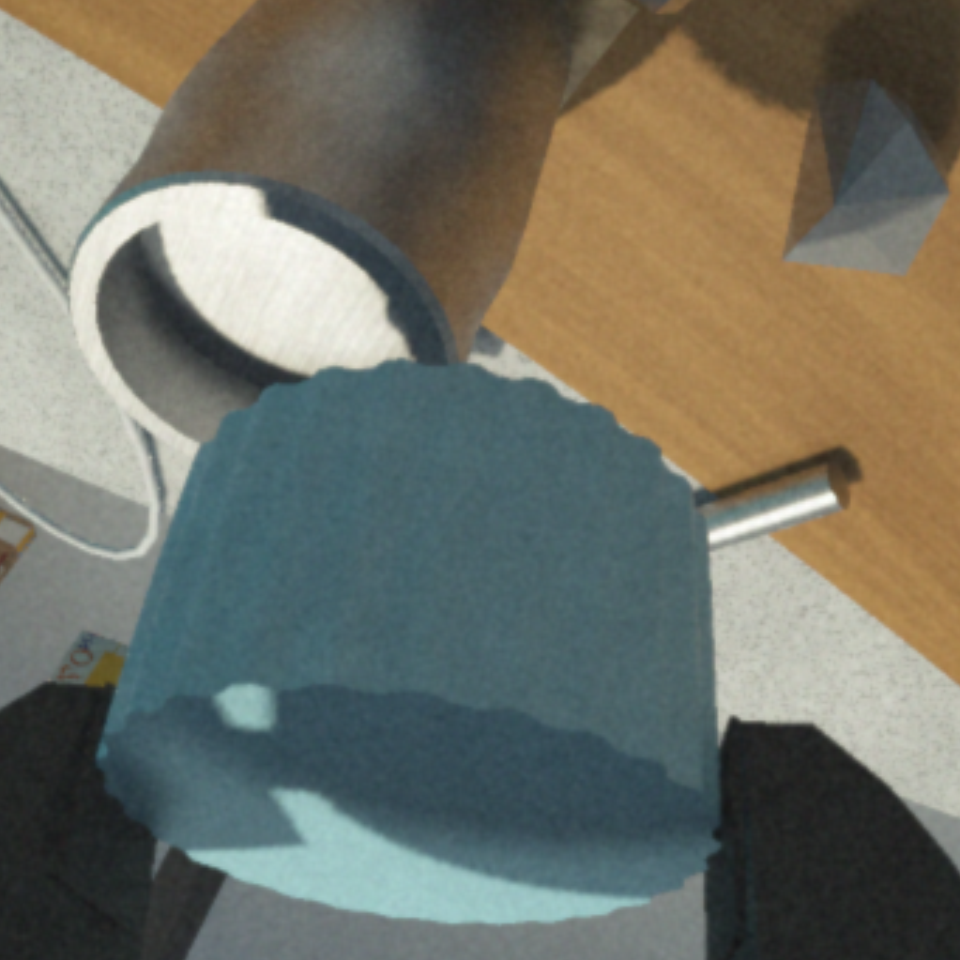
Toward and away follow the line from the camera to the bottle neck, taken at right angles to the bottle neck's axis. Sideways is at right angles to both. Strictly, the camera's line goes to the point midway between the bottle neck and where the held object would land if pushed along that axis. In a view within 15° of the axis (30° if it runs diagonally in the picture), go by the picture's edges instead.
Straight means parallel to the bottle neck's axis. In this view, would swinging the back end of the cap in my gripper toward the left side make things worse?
No

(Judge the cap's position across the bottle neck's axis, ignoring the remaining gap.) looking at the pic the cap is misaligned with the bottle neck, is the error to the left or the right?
to the right

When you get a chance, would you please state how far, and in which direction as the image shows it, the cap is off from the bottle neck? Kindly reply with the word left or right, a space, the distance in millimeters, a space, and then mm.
right 27 mm

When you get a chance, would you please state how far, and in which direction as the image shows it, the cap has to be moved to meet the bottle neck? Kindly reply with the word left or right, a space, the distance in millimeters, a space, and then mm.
left 27 mm

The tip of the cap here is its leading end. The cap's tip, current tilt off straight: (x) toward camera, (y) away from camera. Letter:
y

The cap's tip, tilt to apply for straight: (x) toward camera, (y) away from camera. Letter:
x
